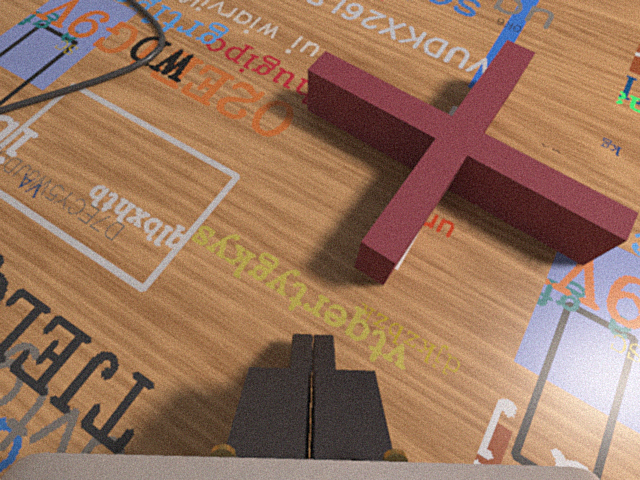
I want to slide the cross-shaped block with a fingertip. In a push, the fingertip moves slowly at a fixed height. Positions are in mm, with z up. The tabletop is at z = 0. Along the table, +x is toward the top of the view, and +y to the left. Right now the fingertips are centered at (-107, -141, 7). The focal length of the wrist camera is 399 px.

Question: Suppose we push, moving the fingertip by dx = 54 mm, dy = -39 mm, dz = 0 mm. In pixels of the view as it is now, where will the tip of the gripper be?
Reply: (405, 218)

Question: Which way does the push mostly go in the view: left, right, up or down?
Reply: up

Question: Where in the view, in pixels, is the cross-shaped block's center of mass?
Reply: (449, 154)

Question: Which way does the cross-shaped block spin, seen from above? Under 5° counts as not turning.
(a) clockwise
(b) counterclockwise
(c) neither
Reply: c
